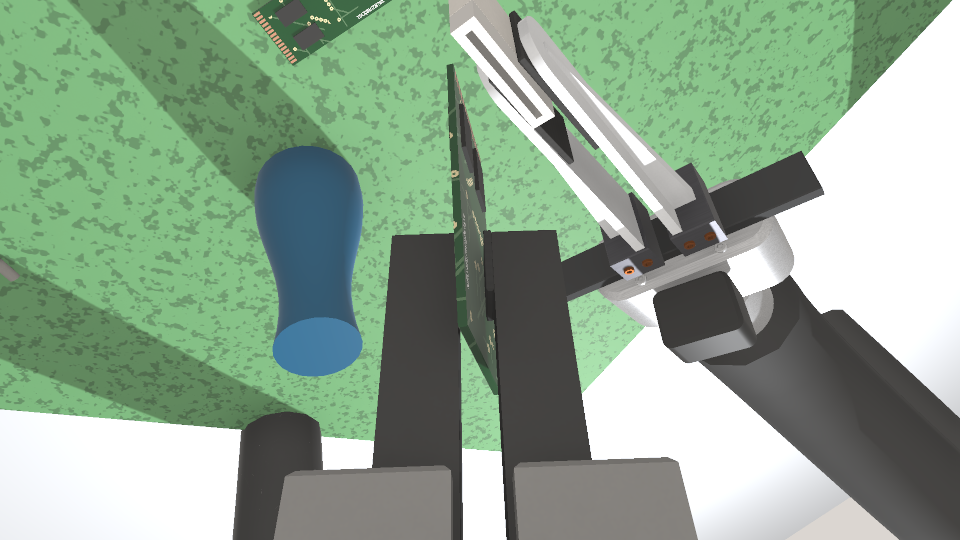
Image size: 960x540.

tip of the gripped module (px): x=465, y=115
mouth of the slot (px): x=506, y=78
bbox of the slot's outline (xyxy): [465, 30, 542, 119]
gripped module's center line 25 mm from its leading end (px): x=470, y=186
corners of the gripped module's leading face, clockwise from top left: x=446, y=64, x=453, y=62, x=480, y=158, x=474, y=159
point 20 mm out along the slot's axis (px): x=514, y=131
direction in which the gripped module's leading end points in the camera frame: [-0.06, -0.82, 0.57]
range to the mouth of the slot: 14.3 cm
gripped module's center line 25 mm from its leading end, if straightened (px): x=470, y=186
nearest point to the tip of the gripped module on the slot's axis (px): x=508, y=90
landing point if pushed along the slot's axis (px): x=464, y=103
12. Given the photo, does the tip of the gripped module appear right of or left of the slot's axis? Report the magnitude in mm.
left, 11.6 mm
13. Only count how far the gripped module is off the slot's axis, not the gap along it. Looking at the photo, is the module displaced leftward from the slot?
Yes
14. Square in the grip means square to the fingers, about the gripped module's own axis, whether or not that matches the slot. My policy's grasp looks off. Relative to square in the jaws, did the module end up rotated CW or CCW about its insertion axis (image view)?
CCW
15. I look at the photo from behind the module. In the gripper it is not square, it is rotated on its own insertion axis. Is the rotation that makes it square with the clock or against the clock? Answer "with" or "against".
with
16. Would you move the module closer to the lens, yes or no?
Yes
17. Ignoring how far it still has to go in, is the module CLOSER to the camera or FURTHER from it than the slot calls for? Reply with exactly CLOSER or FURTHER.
FURTHER
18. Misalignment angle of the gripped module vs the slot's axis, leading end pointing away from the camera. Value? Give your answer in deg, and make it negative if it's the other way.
0
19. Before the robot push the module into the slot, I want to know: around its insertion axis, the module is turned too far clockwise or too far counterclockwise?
Too far clockwise
